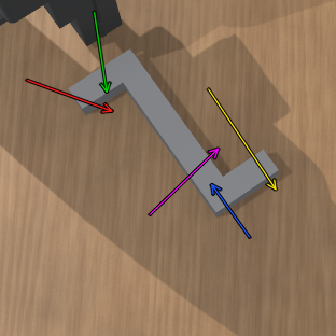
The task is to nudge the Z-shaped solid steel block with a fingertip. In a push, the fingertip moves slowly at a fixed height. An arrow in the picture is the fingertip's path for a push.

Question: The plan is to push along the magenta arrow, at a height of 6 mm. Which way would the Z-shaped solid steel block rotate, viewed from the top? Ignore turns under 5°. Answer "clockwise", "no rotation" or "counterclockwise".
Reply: counterclockwise
